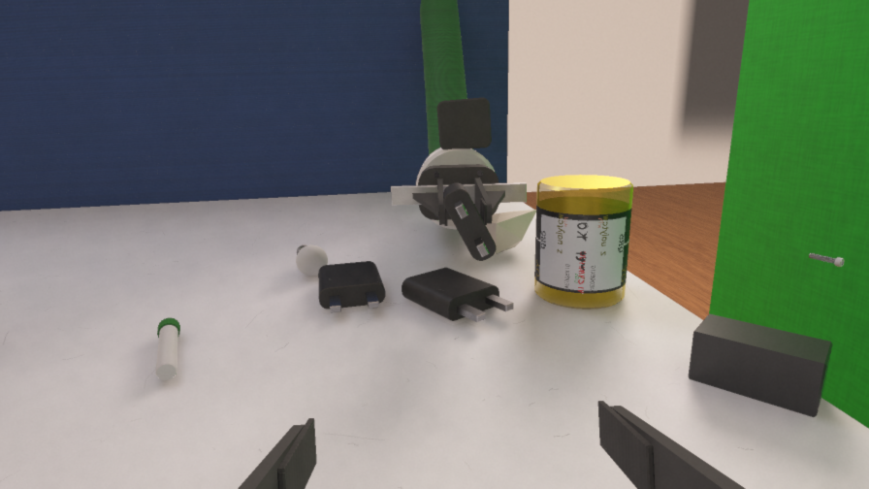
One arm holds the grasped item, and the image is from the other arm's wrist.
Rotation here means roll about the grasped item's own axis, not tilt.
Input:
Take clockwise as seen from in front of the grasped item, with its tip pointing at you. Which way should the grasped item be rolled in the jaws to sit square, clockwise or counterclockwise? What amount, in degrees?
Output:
Clockwise, 27 deg
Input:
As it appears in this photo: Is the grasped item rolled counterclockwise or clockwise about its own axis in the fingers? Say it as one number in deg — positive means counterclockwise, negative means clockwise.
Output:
+27
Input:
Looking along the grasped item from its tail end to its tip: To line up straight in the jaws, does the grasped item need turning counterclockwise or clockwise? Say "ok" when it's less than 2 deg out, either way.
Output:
Counterclockwise
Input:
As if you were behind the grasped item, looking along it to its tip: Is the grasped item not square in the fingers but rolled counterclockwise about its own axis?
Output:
No
